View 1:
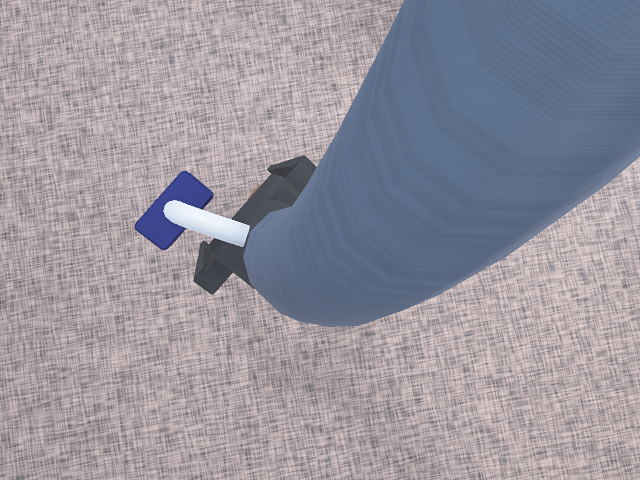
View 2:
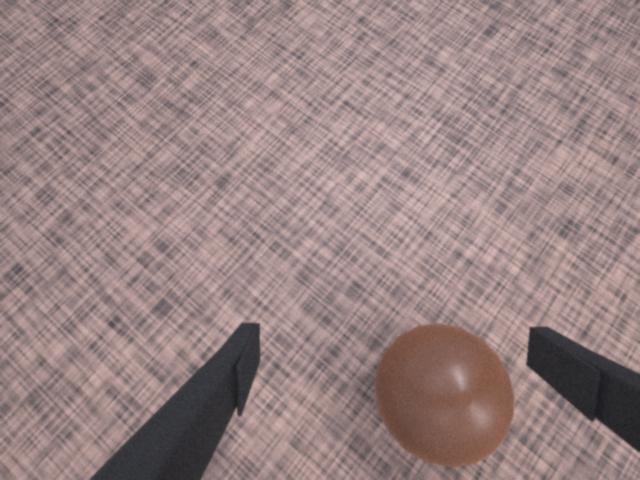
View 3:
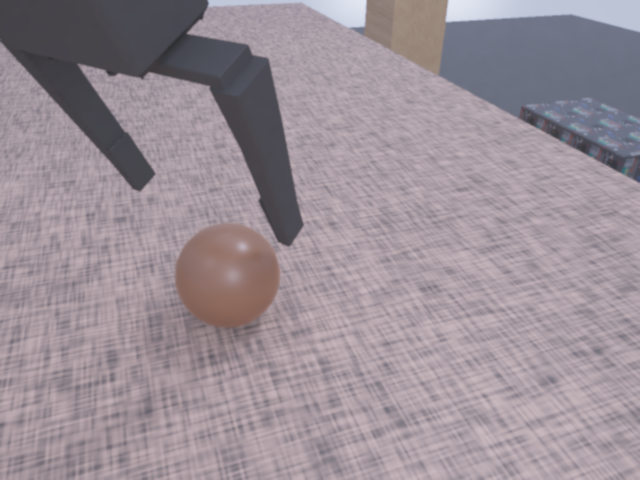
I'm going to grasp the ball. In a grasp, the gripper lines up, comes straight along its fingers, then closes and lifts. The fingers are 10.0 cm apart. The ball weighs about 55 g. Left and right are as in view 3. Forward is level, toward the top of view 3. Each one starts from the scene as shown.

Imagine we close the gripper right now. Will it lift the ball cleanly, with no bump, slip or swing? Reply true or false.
false

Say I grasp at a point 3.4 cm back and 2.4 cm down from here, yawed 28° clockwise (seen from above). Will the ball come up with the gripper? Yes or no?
Yes

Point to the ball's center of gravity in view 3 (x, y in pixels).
[228, 274]
